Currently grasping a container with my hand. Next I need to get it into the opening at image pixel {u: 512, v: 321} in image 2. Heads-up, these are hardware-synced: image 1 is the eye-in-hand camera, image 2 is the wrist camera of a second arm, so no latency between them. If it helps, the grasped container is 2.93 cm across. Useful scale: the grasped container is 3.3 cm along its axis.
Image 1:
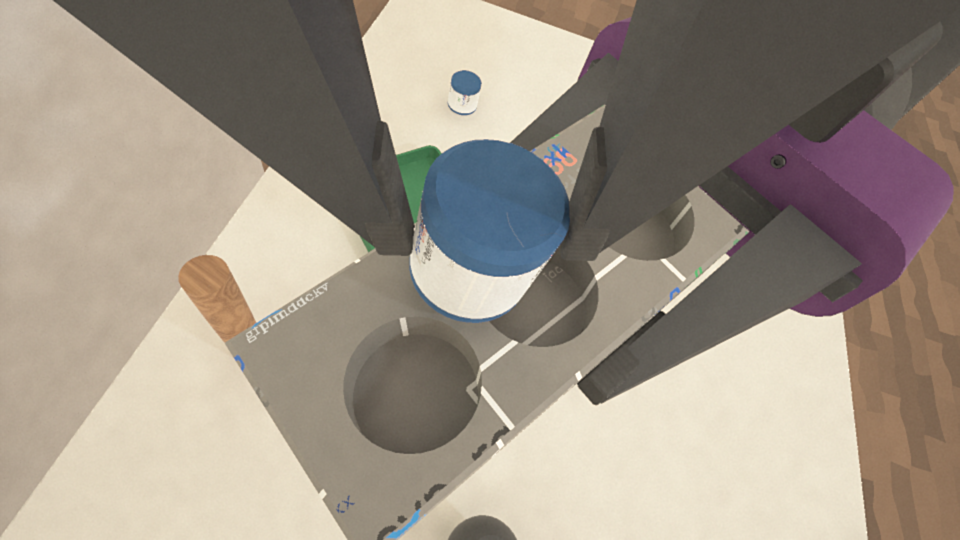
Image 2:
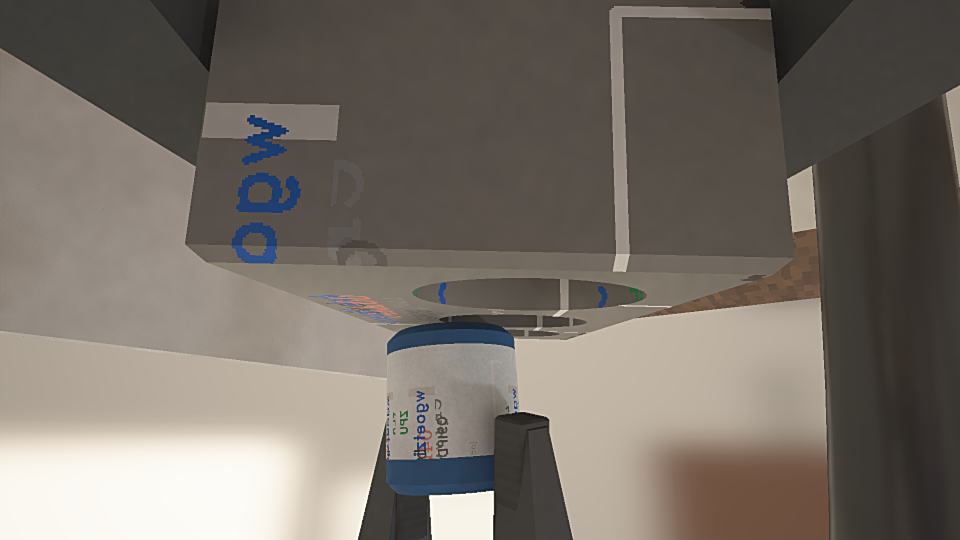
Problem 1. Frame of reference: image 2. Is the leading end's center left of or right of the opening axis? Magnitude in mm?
Left, 13.6 mm

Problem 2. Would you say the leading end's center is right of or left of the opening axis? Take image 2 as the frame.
Left

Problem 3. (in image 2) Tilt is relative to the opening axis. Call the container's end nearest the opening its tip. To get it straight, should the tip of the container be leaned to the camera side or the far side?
Lean it 7° to the camera side.

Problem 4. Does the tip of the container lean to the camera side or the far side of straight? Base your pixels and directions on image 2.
It leans to the far side, by 7°.

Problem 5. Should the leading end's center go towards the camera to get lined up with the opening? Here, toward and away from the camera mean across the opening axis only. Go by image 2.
Yes

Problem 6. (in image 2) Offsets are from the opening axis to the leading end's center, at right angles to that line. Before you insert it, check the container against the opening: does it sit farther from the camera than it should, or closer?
Farther

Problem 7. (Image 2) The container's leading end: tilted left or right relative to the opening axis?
Left

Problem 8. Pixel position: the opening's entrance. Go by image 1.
(537, 287)

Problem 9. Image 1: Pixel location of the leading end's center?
(467, 270)

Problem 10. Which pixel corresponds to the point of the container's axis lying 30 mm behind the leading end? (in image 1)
(497, 202)

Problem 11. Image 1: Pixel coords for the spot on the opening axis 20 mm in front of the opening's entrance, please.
(554, 249)

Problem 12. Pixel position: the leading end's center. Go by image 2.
(451, 333)

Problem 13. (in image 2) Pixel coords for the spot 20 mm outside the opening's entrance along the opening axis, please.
(511, 420)

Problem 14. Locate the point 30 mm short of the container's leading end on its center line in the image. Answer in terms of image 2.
(455, 471)

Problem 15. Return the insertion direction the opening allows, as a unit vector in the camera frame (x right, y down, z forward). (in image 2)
[0.02, -0.98, 0.19]

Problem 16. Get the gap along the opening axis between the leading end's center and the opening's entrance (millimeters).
2.0 mm

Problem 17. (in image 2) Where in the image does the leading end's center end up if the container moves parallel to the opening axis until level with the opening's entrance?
(451, 324)

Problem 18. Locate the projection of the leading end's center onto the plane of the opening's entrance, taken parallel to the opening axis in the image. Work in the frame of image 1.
(467, 273)

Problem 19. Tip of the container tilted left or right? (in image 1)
Left

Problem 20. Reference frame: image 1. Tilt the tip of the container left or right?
Right
